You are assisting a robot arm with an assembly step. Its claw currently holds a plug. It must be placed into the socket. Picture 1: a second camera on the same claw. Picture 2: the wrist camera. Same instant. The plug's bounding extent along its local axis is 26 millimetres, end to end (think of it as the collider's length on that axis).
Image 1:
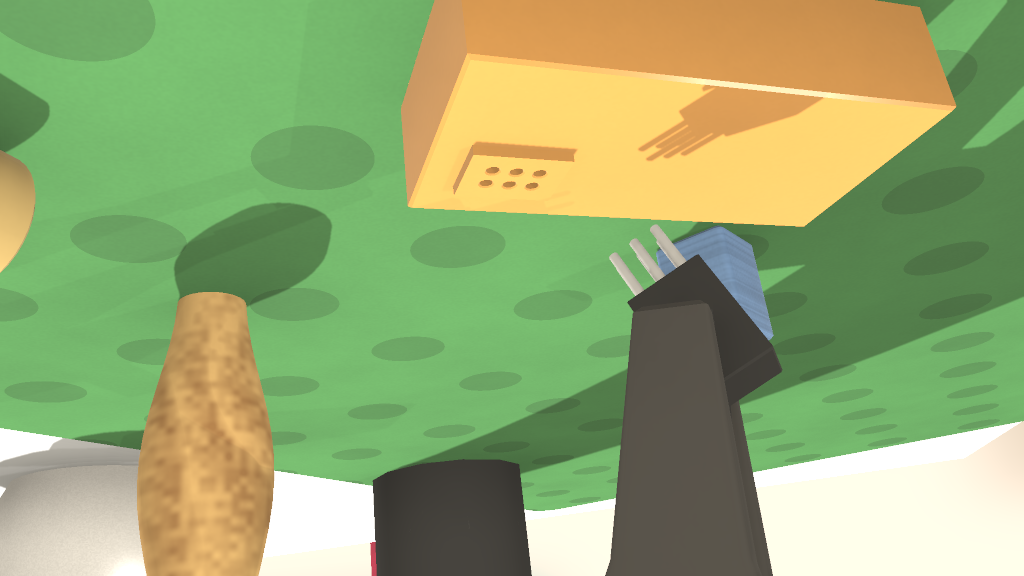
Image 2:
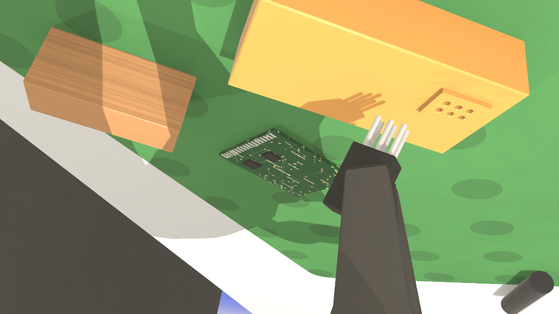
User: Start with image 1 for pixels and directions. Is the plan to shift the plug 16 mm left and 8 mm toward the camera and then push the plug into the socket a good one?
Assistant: Not yet. Swing the plug's back end 21 degrees left and 15 degrees away from the camera, pivoting on its tip. Turn it 39 degrees clockwise, as seen from its back end. Then make that move, and guide it straight in.
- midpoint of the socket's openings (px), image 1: [513, 179]
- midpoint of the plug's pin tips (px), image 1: [637, 248]
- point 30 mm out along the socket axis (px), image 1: [538, 380]
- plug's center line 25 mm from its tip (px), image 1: [735, 378]
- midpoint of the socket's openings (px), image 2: [454, 111]
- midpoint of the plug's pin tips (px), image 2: [393, 123]
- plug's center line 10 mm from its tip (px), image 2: [375, 158]
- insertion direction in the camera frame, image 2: [0.17, -0.87, 0.46]
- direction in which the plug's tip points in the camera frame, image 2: [0.46, -0.87, 0.14]
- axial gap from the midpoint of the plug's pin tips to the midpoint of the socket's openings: 10 mm
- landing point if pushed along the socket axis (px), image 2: [395, 90]
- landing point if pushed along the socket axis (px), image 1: [625, 186]

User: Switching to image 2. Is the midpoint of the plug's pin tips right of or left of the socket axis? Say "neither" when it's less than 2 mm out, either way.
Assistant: left

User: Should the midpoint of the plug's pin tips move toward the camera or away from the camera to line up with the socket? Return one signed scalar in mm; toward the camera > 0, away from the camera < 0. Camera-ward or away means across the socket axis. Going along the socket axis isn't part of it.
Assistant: -9
